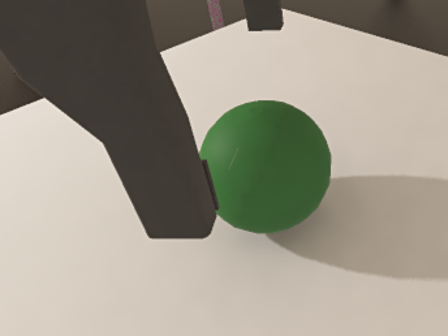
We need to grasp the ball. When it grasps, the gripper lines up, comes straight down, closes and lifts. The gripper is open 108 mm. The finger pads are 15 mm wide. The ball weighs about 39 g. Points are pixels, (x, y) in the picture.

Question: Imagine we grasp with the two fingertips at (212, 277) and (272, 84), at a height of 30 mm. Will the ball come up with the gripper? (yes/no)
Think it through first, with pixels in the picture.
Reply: Way in: clear.
The fingers overlap it by 20 mm from their tips.
Width at the pads: 47 mm
Once gripped, the pads press on it about 10° from head-on.
Weight: about 39 g
Center of mass: (265, 165), 5 mm horizontally from the middle of where it's gripped
The pads can hold that.
Answer: yes
